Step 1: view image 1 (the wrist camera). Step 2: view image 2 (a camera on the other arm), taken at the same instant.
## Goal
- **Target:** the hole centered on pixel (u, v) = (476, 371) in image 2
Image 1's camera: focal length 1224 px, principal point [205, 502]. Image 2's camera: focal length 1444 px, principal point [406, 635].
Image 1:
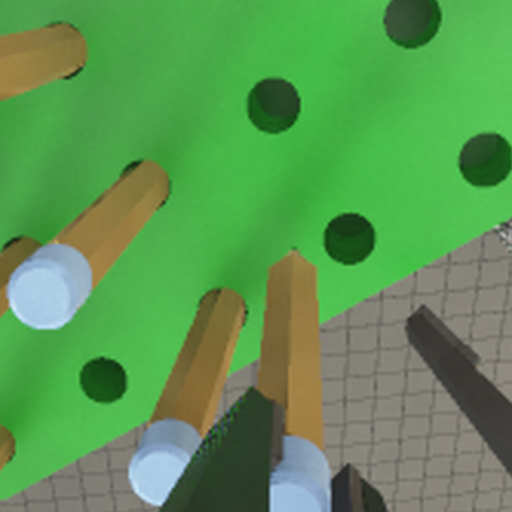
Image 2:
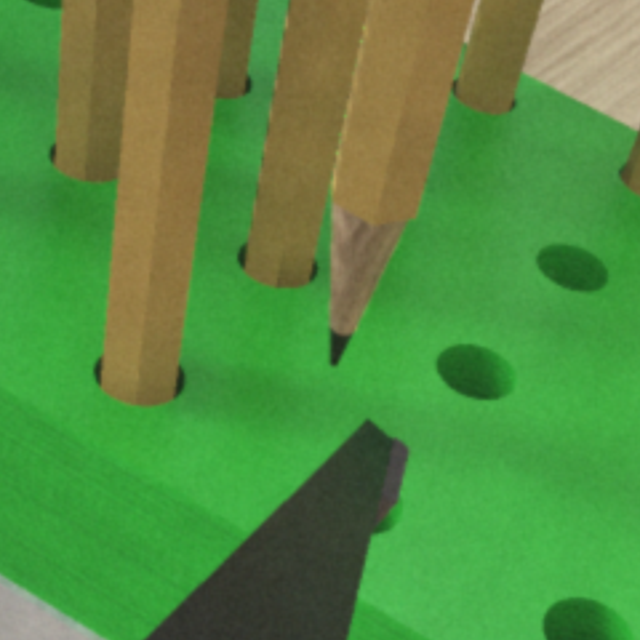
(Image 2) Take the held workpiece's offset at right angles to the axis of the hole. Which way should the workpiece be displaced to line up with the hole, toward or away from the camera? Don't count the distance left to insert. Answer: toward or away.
away
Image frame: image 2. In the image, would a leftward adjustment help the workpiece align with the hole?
No
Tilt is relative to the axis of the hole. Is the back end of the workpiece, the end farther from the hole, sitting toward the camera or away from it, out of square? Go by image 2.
Toward the camera
